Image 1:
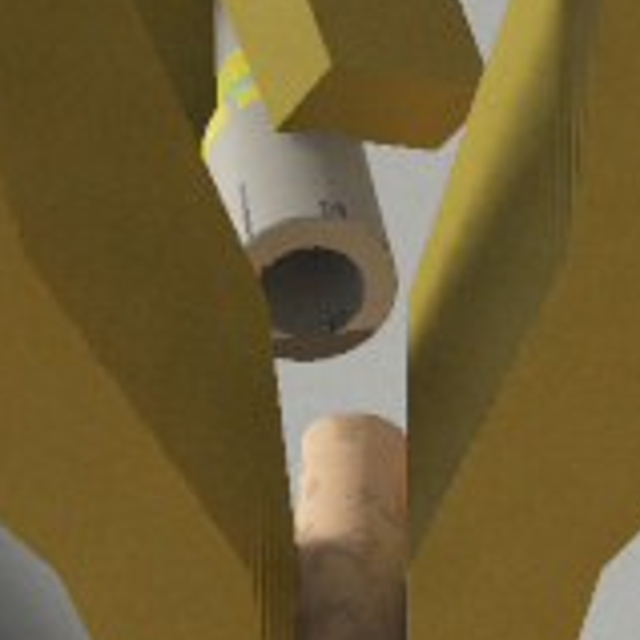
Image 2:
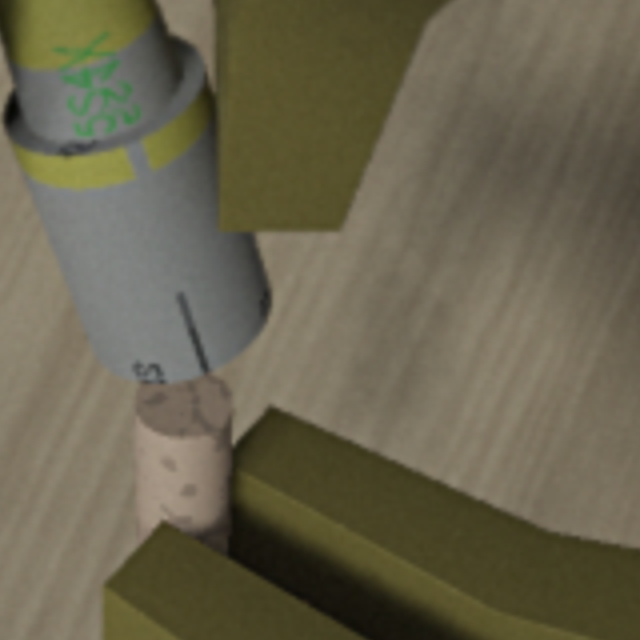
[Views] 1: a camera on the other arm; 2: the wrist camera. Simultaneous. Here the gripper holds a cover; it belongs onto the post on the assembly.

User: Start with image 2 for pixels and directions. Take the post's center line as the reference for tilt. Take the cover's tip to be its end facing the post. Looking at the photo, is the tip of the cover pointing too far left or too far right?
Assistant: It's pointing too far right.
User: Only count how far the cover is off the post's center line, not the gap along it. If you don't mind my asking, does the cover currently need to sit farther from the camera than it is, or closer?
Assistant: farther
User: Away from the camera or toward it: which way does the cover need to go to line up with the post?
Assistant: away
